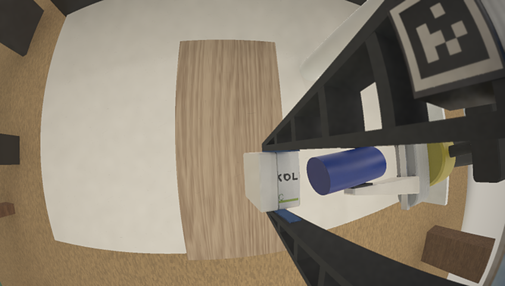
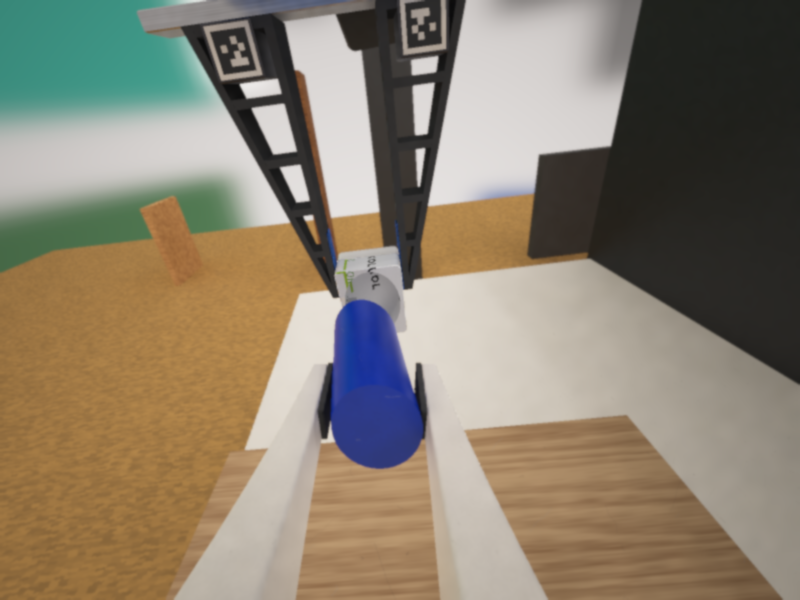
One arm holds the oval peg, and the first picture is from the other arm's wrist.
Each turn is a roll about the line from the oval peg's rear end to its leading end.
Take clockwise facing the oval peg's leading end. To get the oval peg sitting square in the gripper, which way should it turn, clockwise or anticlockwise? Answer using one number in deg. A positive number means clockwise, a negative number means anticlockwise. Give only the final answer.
-16.0
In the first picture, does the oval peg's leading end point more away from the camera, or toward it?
toward
